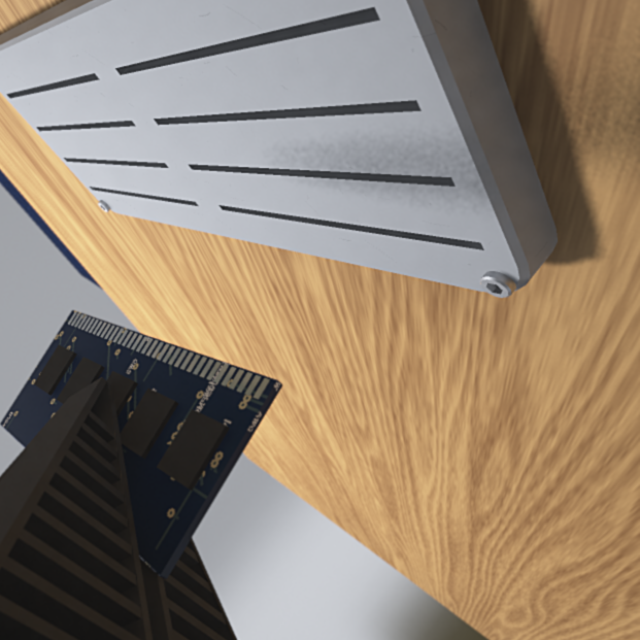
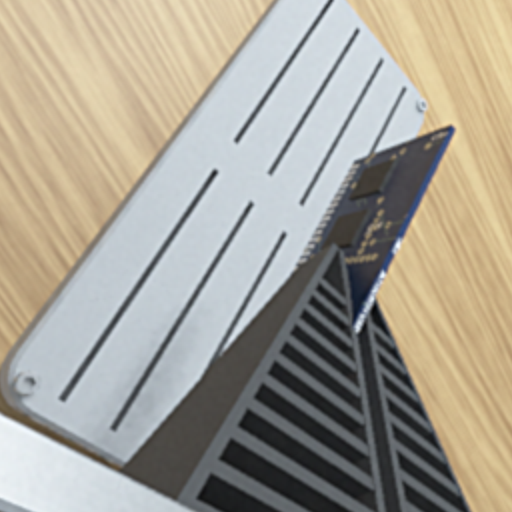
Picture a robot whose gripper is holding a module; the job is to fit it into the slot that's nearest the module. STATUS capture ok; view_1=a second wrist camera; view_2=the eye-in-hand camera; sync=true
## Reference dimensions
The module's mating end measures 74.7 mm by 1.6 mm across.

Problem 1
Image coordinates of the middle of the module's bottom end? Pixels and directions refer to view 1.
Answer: (151, 337)
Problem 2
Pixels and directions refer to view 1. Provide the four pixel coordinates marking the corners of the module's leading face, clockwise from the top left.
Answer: (75, 310), (270, 377), (276, 382), (79, 313)
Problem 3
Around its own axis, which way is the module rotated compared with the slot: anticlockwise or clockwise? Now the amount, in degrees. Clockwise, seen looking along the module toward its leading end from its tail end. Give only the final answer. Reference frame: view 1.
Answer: Anticlockwise, 1°
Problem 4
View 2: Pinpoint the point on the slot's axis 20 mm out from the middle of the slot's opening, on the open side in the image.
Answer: (228, 300)
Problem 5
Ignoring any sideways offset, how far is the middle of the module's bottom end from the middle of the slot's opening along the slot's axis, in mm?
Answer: 44.6 mm
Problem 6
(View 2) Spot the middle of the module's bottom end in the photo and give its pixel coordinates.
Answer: (286, 287)
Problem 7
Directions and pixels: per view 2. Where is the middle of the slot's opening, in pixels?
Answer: (189, 304)
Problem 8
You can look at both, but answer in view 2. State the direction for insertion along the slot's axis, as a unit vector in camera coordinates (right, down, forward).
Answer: [-0.67, 0.13, 0.73]
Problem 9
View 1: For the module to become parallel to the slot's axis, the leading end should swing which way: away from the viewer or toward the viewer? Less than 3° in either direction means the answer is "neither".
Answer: neither
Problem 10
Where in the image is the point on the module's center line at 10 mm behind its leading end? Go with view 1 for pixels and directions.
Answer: (126, 378)
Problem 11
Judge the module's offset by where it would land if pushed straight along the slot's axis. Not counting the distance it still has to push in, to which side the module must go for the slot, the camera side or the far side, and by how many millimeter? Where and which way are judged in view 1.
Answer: To the camera side, 1.7 mm.
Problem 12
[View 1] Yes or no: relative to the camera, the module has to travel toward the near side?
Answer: Yes
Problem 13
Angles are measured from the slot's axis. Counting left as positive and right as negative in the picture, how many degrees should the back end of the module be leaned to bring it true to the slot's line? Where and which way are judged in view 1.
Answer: 8°
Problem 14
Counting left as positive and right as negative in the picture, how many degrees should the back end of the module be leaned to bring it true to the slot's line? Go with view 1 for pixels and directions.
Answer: 8°
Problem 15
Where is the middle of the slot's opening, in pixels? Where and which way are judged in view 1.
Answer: (288, 172)
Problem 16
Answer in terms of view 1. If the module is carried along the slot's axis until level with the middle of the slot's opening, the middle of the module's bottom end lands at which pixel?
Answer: (286, 176)
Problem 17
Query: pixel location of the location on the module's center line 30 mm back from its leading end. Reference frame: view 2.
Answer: (364, 280)
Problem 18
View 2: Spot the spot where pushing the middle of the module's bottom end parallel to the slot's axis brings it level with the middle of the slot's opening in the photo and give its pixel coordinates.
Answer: (189, 298)
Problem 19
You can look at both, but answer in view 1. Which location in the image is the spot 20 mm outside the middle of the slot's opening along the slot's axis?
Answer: (227, 245)
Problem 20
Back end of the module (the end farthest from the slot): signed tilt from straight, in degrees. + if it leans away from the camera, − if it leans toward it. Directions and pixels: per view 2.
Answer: -8°
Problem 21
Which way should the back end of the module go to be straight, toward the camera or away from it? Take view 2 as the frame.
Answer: Away from the camera, by 8°.
